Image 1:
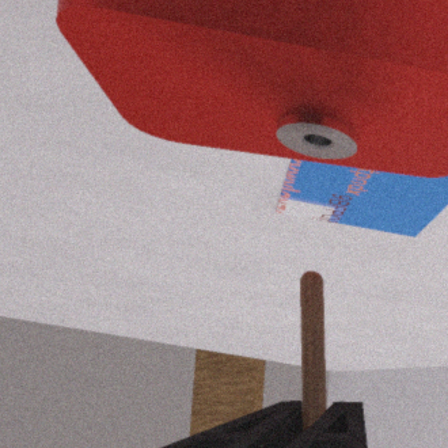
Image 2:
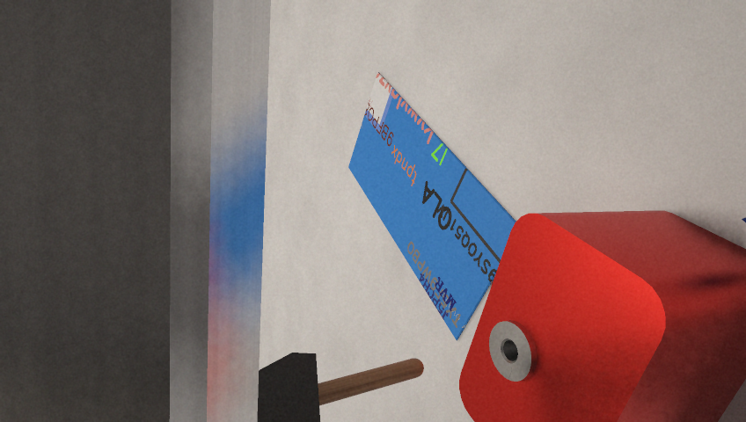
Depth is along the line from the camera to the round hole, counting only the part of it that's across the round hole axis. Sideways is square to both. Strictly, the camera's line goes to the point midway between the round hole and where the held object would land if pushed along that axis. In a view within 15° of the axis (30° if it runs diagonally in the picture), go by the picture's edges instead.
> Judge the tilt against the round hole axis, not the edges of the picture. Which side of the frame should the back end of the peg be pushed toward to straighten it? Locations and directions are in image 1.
Left
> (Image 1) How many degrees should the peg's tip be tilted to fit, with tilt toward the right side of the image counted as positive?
4°
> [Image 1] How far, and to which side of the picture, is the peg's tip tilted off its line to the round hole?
4° to the left
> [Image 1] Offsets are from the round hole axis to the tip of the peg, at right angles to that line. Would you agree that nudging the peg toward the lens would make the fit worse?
No
